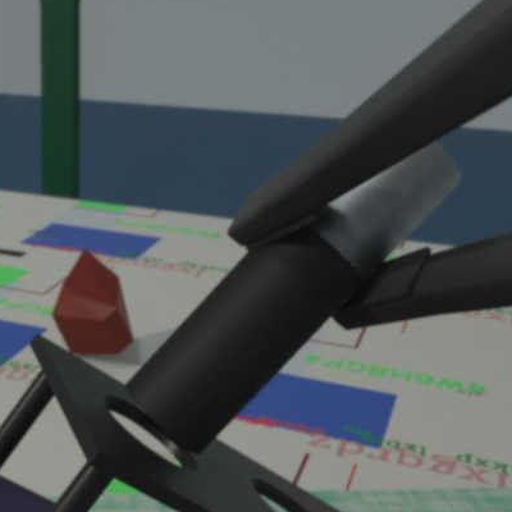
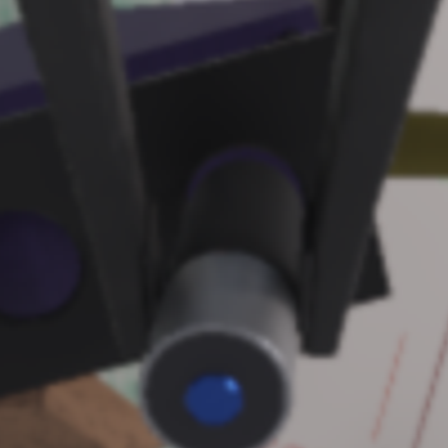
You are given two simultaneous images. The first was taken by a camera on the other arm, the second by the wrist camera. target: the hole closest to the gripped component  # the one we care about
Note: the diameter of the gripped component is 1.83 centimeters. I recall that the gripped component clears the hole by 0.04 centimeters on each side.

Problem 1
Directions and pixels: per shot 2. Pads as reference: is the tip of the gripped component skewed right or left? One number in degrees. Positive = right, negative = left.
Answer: +4
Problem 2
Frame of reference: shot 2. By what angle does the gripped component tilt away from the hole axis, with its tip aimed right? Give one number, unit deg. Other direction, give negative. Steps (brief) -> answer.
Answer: Tip at (245, 213)
50 mm back along its center line: (223, 342)
If it were straight, that would be at (269, 325)
The difference has a component of 49.0 px left
At about 7.94 px/mm, that's 49.0 / 7.94 = 6.2 mm
Its tail end leans asin(6.2 / 50) = 7° that way, so its tip points right
=> +7
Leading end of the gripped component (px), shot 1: (161, 420)
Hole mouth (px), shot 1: (150, 431)
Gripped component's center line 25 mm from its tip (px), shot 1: (256, 318)
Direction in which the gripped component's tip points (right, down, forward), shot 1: [-0.66, 0.74, 0.14]
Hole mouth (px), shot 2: (245, 208)
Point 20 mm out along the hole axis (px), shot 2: (253, 245)
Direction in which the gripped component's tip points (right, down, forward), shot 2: [0.07, -0.46, 0.89]
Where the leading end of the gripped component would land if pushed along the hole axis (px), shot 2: (244, 208)
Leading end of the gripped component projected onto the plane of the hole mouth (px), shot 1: (151, 432)
